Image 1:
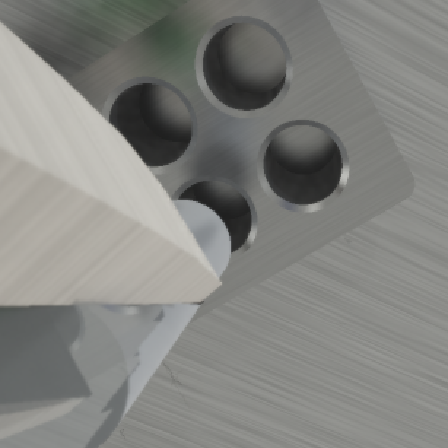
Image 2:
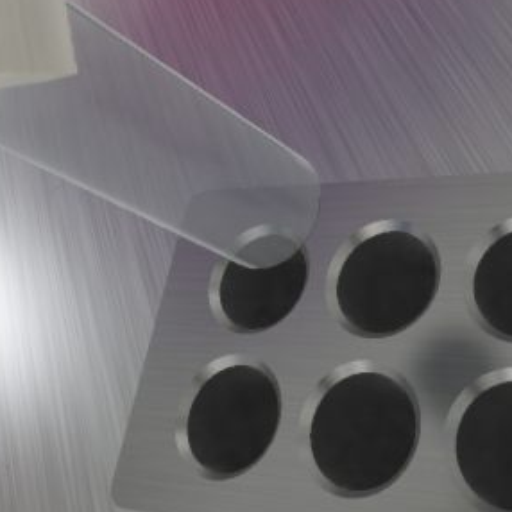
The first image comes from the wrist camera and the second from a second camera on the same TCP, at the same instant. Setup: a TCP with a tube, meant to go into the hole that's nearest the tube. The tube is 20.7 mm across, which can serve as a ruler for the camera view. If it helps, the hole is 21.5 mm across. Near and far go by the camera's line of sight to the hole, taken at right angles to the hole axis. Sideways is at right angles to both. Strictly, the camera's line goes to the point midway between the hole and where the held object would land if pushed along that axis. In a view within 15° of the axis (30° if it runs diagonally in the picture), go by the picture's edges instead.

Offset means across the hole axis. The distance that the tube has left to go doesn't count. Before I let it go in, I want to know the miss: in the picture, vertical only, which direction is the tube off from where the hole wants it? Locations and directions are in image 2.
Down

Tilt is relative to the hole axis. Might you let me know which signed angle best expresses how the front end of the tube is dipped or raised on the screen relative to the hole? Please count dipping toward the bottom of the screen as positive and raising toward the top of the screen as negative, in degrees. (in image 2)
-7°

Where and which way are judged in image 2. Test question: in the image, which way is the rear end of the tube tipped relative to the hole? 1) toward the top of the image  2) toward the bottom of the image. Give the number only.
2
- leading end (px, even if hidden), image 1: (185, 245)
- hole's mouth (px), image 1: (212, 221)
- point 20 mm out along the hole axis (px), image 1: (204, 240)
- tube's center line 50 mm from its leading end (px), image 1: (135, 289)
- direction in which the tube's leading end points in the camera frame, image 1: [-0.03, -0.27, 0.96]
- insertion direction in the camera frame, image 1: [-0.06, -0.39, 0.92]
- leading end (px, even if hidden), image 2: (271, 210)
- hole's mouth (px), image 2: (381, 277)
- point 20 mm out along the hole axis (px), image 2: (334, 234)
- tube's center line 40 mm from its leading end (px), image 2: (112, 118)
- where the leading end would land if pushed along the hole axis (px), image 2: (373, 300)
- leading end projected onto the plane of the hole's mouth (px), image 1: (204, 204)

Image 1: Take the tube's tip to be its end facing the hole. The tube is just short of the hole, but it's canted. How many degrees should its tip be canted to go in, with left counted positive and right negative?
+5°

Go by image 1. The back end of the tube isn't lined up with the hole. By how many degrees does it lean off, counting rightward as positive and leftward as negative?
-5°
